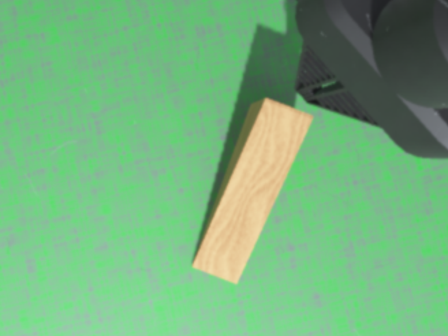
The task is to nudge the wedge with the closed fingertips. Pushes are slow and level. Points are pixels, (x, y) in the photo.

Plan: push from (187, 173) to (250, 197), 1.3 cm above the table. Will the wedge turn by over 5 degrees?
Yes

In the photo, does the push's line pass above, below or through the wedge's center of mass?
Below it

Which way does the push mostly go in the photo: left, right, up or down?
right
